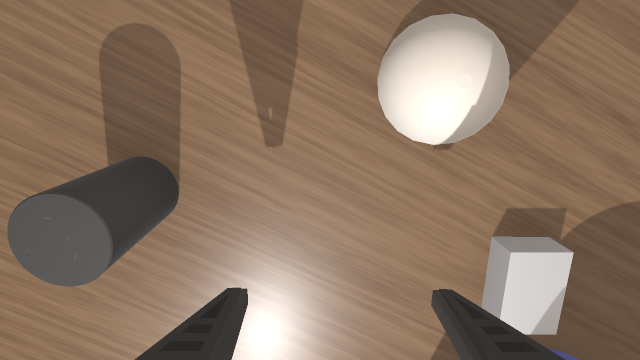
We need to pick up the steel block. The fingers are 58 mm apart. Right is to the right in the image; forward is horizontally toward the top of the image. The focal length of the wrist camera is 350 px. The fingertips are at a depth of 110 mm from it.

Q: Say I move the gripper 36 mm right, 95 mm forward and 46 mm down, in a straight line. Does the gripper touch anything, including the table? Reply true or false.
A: true
